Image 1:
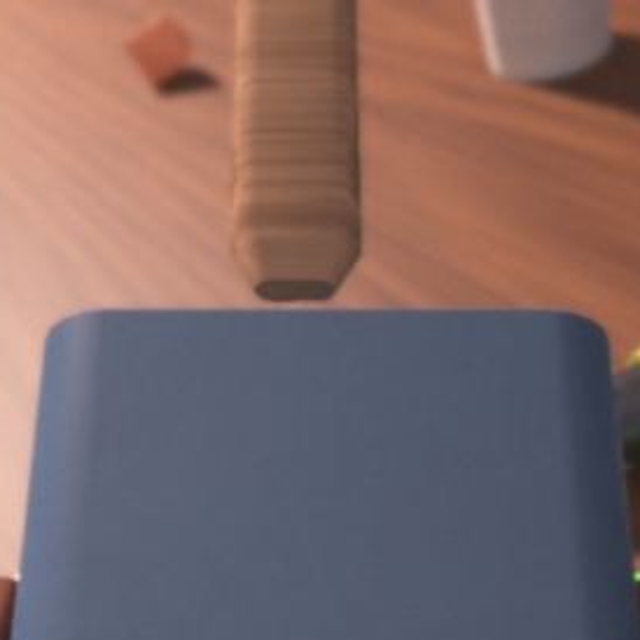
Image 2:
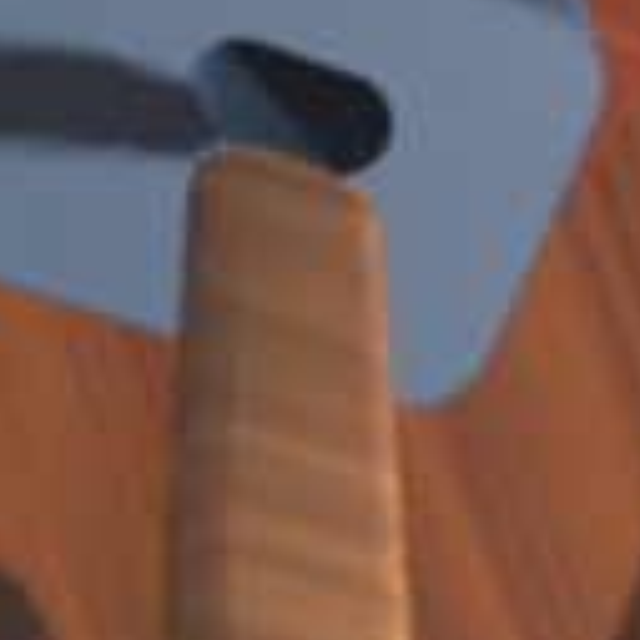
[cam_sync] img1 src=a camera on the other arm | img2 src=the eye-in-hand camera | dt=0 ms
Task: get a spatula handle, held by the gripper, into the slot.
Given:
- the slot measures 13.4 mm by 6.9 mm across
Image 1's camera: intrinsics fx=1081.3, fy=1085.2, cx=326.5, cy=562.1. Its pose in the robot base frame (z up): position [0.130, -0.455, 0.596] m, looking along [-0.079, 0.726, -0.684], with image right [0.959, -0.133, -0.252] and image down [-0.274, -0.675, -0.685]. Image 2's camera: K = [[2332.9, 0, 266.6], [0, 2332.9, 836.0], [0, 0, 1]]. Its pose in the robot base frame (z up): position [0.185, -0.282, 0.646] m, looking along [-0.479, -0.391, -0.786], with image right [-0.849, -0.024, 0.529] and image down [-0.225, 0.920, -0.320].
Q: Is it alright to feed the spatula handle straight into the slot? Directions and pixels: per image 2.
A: Yes. It's lined up and straight, so push it straight in.
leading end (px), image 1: (295,291)
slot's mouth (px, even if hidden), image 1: (290,382)
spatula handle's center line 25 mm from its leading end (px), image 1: (296,64)
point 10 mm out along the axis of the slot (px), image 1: (291,279)
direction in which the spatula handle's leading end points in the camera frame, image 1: [0.01, 0.93, -0.36]
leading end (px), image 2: (282,179)
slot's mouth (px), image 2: (290,108)
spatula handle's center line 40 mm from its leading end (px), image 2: (285,550)
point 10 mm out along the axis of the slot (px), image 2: (290,177)
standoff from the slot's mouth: 9.2 mm
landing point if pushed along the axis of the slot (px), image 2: (282,116)
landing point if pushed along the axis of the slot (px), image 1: (293,386)
